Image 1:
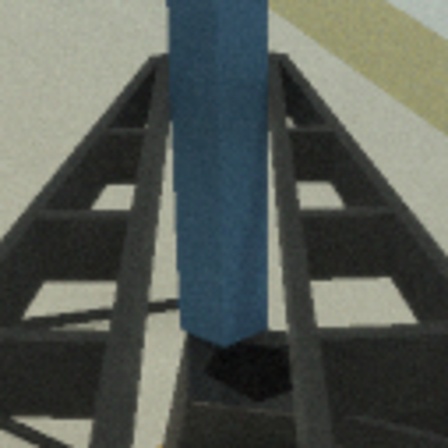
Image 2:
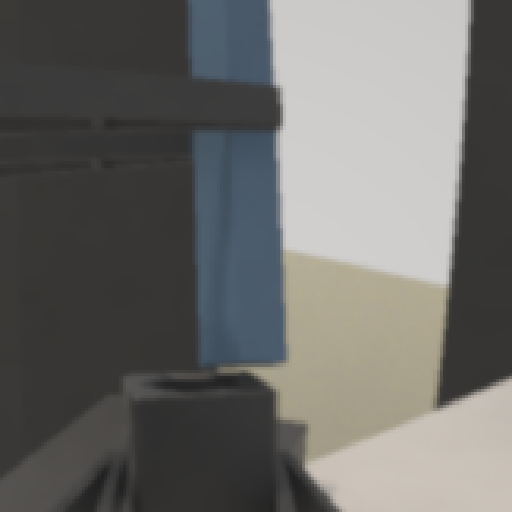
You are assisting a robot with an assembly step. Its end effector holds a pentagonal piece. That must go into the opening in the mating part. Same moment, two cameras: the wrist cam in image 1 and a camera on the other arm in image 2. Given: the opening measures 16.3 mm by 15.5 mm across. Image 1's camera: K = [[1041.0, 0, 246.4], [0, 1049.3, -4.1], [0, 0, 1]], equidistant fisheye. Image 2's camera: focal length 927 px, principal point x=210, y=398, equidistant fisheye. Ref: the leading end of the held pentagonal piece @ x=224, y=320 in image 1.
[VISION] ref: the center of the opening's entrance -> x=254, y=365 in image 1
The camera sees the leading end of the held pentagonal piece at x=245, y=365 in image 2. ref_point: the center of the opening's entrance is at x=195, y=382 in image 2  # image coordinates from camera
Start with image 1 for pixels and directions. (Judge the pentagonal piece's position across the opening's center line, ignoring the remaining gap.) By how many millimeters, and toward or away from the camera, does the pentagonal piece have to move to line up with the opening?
8.0 mm toward the camera.

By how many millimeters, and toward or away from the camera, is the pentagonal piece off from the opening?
8.0 mm away from the camera.

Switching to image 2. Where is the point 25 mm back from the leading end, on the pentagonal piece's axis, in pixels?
x=240, y=214

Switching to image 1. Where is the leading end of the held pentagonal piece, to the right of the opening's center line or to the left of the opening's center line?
left

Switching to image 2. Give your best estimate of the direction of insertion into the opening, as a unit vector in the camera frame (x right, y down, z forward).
[0.02, 0.98, 0.18]

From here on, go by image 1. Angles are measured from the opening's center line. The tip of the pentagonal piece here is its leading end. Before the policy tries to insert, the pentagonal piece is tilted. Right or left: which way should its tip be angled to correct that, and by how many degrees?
Left, 12 degrees

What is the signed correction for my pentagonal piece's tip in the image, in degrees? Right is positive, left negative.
-12°

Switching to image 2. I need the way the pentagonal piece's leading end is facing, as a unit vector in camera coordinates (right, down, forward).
[0.03, 1.00, -0.02]

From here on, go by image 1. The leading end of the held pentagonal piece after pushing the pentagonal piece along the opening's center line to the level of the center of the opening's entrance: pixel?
x=222, y=329

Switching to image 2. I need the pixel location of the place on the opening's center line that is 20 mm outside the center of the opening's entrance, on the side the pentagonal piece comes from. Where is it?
x=193, y=254

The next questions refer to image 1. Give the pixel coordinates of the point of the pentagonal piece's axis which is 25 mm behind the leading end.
x=220, y=184

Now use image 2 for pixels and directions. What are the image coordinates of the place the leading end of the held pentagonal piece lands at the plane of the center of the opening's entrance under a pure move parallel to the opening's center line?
x=245, y=375

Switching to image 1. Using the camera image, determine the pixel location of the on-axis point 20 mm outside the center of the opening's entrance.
x=280, y=260

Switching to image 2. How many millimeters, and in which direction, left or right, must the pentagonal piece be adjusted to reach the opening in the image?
8.0 mm, left

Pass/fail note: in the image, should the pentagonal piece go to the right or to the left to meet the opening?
To the left

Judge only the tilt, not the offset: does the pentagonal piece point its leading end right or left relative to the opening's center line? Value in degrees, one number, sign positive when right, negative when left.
1
